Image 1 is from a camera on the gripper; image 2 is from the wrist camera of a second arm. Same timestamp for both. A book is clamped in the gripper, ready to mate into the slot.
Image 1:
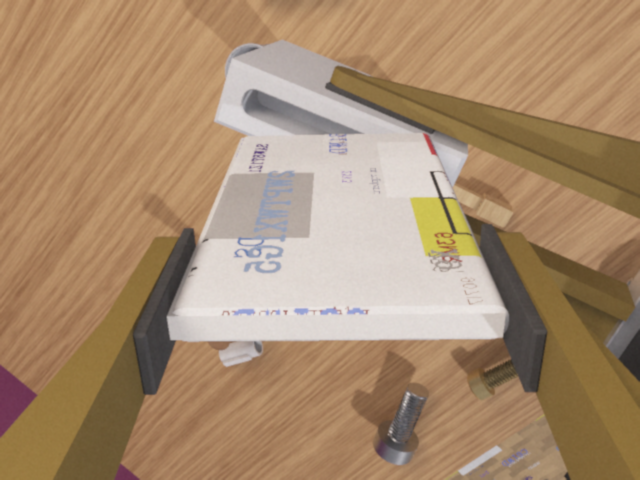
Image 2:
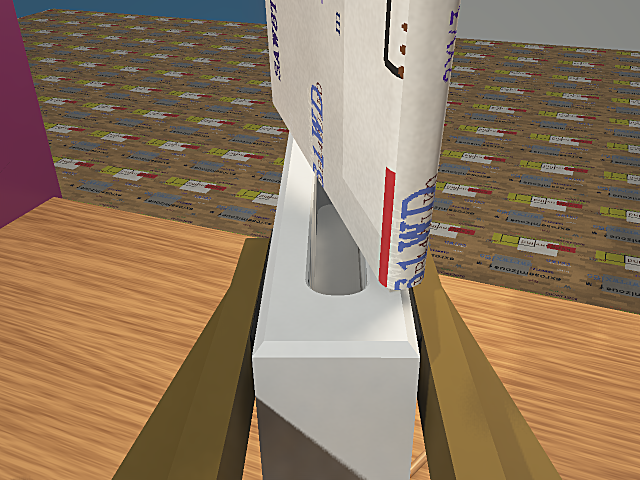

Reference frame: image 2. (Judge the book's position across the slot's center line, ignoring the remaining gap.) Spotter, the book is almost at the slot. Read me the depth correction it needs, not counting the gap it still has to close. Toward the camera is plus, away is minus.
-3 mm
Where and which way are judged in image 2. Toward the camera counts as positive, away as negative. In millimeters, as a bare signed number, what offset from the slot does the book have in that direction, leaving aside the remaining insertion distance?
3
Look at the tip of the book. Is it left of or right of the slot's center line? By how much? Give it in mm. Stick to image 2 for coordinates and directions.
0 mm
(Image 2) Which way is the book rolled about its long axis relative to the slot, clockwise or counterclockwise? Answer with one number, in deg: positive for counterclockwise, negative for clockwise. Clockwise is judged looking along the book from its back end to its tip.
21
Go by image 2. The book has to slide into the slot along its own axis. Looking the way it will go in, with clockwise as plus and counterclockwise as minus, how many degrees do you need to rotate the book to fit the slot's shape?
+21°
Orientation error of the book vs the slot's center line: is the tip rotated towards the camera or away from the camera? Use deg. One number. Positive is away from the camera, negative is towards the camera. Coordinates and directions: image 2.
12
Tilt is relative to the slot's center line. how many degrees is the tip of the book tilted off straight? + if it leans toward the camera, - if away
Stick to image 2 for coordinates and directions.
-12°
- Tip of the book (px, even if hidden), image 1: (336, 144)
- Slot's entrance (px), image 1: (329, 135)
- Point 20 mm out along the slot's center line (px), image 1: (316, 150)
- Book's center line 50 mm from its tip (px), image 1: (336, 208)
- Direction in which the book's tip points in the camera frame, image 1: [0.02, -0.45, 0.89]
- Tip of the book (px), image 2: (335, 177)
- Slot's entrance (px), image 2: (337, 198)
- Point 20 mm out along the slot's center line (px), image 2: (337, 93)
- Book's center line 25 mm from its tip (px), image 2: (336, 45)
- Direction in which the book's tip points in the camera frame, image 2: [0.01, 0.74, 0.67]
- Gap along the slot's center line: 6 mm
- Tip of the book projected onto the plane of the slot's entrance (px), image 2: (335, 206)
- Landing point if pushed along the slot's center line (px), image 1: (339, 140)
